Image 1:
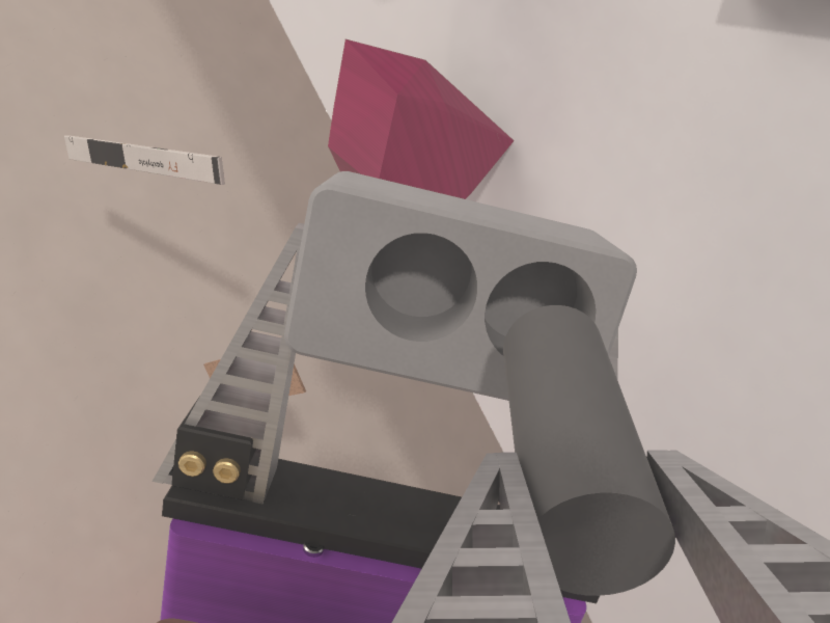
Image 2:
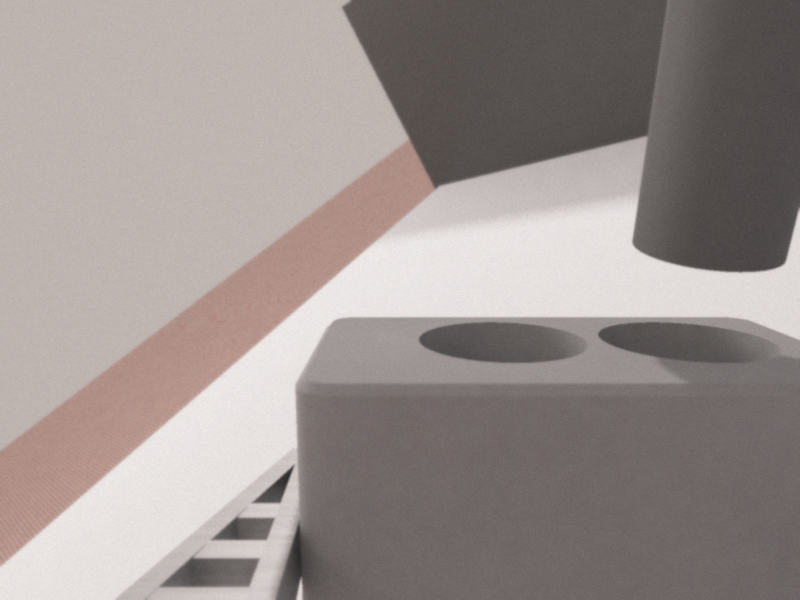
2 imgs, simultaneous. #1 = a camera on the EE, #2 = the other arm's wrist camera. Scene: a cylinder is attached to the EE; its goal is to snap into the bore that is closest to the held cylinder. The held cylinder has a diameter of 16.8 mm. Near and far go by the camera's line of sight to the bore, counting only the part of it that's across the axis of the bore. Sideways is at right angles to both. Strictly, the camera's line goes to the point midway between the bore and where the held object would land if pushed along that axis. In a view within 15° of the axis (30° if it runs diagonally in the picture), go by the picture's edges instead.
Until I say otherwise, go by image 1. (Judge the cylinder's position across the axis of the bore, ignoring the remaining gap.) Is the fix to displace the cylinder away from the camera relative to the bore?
No
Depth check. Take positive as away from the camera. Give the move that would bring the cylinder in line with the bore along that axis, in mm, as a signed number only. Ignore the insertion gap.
-2
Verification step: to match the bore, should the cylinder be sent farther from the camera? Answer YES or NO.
NO
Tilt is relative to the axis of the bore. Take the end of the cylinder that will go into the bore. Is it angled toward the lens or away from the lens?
Toward the lens
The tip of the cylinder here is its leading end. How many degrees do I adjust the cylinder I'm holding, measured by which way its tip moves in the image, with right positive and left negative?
-8°
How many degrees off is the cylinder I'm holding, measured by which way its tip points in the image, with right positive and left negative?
8°
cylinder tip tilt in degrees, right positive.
8
